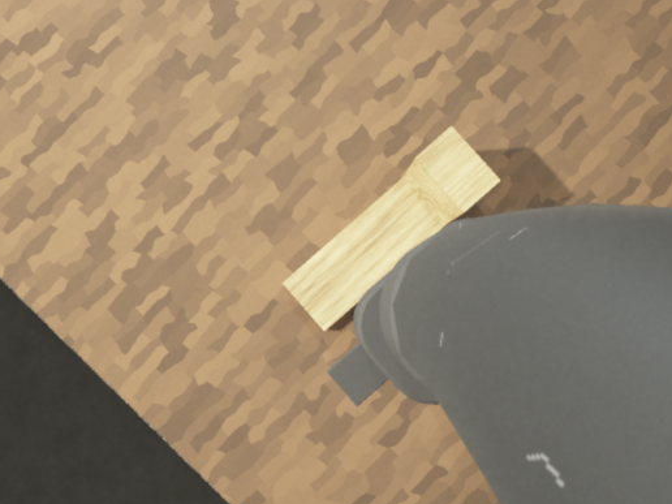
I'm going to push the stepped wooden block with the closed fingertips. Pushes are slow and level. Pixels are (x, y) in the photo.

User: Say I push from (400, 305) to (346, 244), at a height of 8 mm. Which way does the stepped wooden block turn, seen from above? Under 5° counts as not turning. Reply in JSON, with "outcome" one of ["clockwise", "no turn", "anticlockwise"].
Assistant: {"outcome": "clockwise"}
